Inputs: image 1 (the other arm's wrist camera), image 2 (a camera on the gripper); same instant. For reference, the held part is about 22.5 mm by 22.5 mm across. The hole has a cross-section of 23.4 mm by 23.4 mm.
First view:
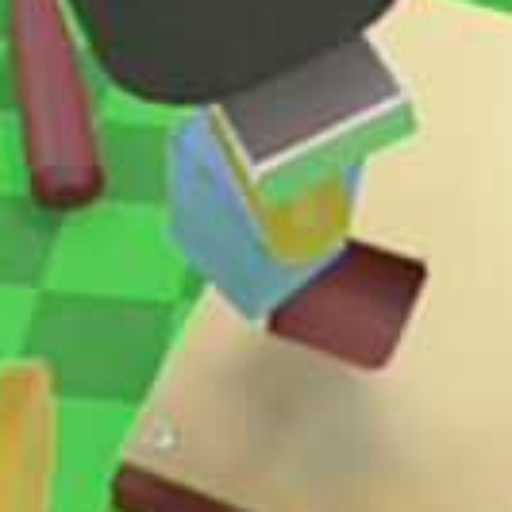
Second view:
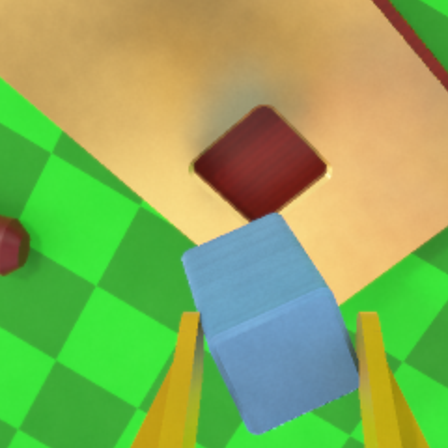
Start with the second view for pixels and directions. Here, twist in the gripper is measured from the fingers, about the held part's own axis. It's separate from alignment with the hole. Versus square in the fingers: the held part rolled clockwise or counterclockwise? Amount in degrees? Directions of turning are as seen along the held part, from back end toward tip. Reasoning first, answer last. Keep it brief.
Across its tip, its midline runs from [203, 293] to [291, 254]
Square in the fingers, that would run from [199, 279] to [294, 268]
So it's rolled about 20° counterclockwise
Final answer: Counterclockwise, 20°

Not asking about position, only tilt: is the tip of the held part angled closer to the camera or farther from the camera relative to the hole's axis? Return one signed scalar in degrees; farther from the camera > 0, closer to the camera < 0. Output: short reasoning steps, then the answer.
If it were straight, the held part would be seen about 36° from end-on
It's seen about 29° from end-on
Its back end leans 36 - 29 = 7° closer to the camera, so its tip points farther from the camera
Final answer: 7

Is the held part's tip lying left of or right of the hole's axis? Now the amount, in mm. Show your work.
Tip at [247, 273], hole at [261, 170]
Gap along the axis ≈ 22.4 mm
Pushed straight in, it lands at [243, 217]
Its miss has a component of 22.3 px left
Scale that way ≈ 4.33 px/mm
Offset = 22.3 / 4.33 = 5.2 mm
Final answer: Left, 5.2 mm

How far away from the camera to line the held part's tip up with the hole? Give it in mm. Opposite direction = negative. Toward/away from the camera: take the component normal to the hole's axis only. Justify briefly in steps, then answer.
The second view: tip at [247, 273], hole at [261, 170]
The first view: tip at [255, 239], hole at [346, 293]
Let g be the gap along the axis, d the offset away from the second view's camera, and s the offset to the right in the second view
s ≈ -5.2 mm
In the second view it looks 21.0 mm out along the axis: 0.47 g + 0.88 d + 0.03 s = 21.0
In the first view it looks 11.7 mm out along the axis: 0.49 g - 0.28 d - 0.83 s = 11.7
Solving: g = 22.1 mm, d = 12.3 mm
Final answer: -12.3

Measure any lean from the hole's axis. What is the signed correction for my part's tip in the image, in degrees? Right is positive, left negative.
10°

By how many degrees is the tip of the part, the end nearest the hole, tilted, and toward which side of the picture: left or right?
10° to the left

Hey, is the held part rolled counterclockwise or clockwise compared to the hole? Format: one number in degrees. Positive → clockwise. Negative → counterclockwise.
23

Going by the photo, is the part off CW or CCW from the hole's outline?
It's off 23° CW.
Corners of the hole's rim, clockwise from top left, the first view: [313, 221], [431, 260], [381, 370], [259, 327]
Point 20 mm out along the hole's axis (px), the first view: [334, 236]
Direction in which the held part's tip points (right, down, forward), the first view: [-0.08, 0.50, 0.86]
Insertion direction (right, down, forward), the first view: [0.12, 0.58, 0.81]
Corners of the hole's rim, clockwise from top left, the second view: [187, 169], [265, 103], [332, 172], [257, 232]
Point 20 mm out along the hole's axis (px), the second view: [267, 216]
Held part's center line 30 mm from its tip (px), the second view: [283, 350]
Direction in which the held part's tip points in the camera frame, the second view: [-0.25, -0.35, 0.91]
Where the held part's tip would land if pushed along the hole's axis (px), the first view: [273, 303]
